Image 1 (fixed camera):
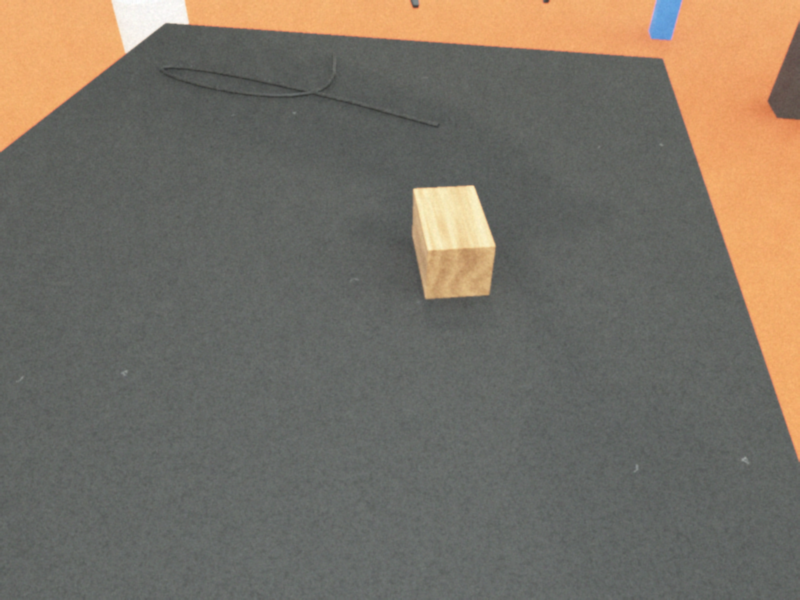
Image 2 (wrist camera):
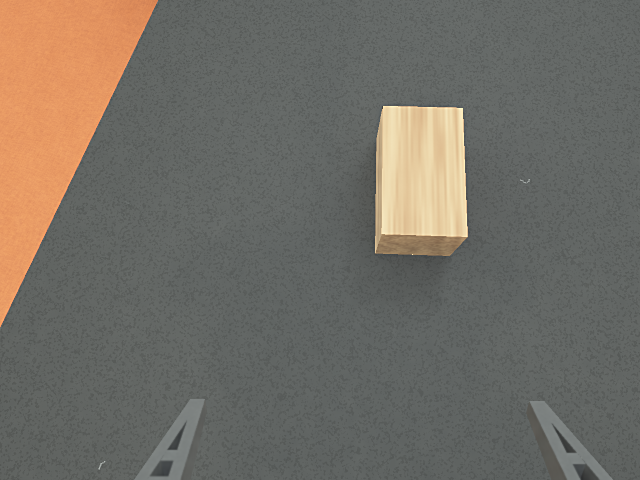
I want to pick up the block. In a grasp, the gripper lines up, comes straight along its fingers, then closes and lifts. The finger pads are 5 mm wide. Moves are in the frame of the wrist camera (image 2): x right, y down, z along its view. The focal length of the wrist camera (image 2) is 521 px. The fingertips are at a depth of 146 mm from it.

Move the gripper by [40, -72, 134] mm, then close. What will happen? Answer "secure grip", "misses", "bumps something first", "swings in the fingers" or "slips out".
secure grip

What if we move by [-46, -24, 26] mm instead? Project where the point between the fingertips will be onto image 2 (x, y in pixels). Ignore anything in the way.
[221, 308]
